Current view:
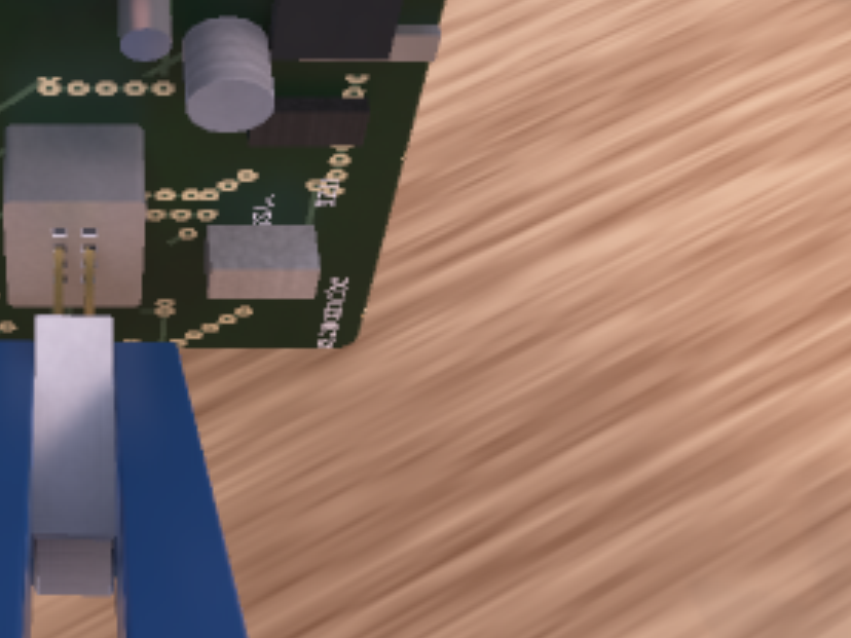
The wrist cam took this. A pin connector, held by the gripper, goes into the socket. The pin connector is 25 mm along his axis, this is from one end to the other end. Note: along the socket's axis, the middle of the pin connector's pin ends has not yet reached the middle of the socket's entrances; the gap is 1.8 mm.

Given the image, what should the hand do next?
It's lined up and straight, so push it straight in.
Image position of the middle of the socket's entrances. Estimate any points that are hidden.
(74, 256)
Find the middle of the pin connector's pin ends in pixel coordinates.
(73, 275)
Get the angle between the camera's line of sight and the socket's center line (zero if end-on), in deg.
58.5°
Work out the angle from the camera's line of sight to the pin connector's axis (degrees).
59.1°
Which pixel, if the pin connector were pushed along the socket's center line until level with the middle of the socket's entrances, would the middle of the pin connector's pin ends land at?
(73, 257)
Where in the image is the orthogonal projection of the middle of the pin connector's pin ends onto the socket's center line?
(74, 275)
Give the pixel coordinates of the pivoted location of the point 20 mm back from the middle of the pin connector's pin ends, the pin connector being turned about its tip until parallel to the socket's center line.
(76, 504)
